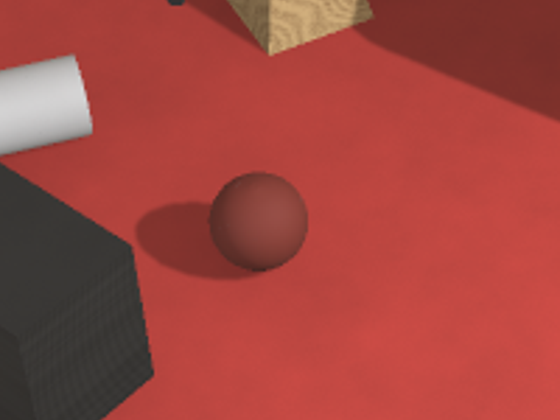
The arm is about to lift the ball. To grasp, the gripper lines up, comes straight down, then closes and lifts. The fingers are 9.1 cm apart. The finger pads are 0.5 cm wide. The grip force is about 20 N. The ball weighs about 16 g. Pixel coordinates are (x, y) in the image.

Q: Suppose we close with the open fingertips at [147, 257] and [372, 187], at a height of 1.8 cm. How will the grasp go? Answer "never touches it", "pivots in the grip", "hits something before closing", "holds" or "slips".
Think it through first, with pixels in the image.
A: Way in: clear.
The fingers overlap it by 2.0 cm from their tips.
Width at the pads: 3.7 cm
Once gripped, the pads press on it head-on.
Weight: about 16 g
Center of mass: [258, 221], 0.1 cm horizontally from the middle of where it's gripped
The pads can hold that.
Answer: holds
